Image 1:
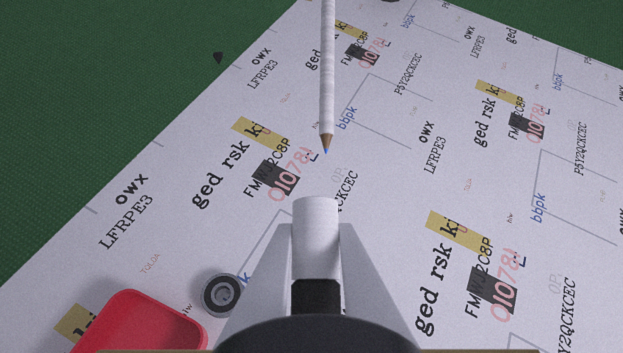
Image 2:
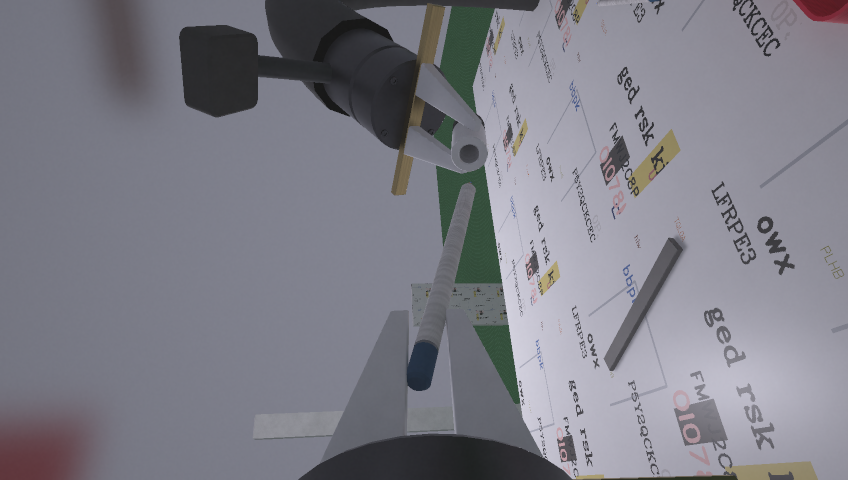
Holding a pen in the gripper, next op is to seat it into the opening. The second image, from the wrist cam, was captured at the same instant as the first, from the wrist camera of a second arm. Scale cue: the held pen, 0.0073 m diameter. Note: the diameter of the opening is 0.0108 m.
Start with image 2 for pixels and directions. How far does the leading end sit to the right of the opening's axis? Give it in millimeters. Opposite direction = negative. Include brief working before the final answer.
Leading end at [470, 182], opening at [469, 154]
Gap along the axis ≈ 24.2 mm
Pushed straight in, it lands at [469, 164]
Its miss has a component of 0.2 px right
Scale that way ≈ 1.84 px/mm
Offset = 0.2 / 1.84 = 0.1 mm
Answer: 0.1

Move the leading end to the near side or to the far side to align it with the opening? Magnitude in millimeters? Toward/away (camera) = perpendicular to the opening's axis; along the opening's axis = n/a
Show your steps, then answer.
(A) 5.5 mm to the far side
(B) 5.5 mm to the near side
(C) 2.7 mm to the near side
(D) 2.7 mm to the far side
Image 2: leading end at [470, 182], opening at [469, 154]
Image 1: leading end at [325, 153], opening at [315, 202]
Let g be the gap along the axis, d the offset away from image 2's camera, and s the offset to the right in image 2
s ≈ 0.1 mm
In image 2 it looks 13.8 mm out along the axis: 0.36 g + 0.93 d = 13.8
In image 1 it looks 22.8 mm out along the axis: 0.96 g - 0.08 d - 0.26 s = 22.8
Solving: g = 24.2 mm, d = 5.5 mm
Answer: B

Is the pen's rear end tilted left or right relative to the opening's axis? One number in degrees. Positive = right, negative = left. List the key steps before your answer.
Leading end at [470, 182]
50 mm back along its center line: [457, 232]
If it were straight, that would be at [471, 232]
The difference has a component of 14.4 px left
At about 2.43 px/mm, that's 14.4 / 2.43 = 5.9 mm
Its rear end leans asin(5.9 / 50) = 7° that way, so its leading end points right
Answer: -7
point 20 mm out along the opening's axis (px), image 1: [314, 160]
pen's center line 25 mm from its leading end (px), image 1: [326, 105]
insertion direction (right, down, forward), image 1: [0.00, 0.94, -0.34]
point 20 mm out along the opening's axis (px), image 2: [469, 168]
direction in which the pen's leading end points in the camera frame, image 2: [0.19, -0.52, 0.83]
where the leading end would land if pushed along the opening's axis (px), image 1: [326, 203]

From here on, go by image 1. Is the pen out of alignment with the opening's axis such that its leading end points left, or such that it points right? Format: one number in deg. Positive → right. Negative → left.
-2

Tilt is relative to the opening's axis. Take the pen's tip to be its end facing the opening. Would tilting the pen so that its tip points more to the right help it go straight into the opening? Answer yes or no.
yes

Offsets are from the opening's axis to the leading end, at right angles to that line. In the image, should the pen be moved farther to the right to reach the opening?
No

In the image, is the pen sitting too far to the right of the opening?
Yes
